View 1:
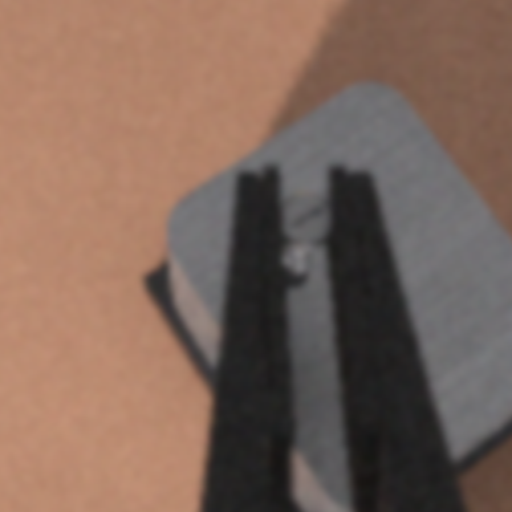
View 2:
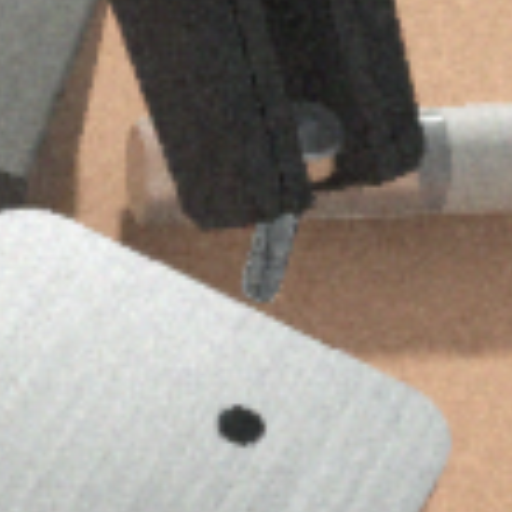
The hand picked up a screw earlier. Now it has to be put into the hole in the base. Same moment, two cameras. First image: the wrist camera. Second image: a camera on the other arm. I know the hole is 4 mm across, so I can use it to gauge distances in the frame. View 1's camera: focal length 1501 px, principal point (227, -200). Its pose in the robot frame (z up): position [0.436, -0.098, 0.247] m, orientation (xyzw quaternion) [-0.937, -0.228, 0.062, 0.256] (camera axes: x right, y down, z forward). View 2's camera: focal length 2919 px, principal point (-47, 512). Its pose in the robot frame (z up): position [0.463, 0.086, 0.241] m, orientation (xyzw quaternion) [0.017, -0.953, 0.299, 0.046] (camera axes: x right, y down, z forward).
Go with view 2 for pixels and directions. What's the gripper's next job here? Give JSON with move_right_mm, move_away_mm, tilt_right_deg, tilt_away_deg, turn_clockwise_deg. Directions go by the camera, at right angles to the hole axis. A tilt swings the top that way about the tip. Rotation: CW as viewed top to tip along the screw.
{"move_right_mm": 1.6, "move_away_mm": -1.5, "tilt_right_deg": 0, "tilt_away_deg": 0, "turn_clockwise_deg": 0}
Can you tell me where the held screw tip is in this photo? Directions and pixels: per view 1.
(299, 260)
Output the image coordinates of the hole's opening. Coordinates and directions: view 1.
(292, 272)
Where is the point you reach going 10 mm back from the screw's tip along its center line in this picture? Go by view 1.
(302, 238)
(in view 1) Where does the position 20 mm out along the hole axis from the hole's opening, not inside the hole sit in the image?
(298, 230)
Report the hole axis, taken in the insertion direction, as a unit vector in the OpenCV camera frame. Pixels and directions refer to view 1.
[0.00, 0.51, 0.86]
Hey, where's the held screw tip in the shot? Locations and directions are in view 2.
(259, 288)
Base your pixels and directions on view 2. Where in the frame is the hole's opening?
(240, 425)
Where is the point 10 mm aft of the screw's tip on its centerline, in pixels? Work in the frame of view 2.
(284, 202)
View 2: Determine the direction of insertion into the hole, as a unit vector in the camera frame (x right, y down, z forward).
[-0.10, 0.57, 0.82]
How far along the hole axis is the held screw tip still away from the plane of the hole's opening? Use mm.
15.1 mm
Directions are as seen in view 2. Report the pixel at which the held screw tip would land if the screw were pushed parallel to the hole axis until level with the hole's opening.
(225, 406)
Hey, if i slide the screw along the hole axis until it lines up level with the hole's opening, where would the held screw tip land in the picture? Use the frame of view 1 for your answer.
(294, 290)
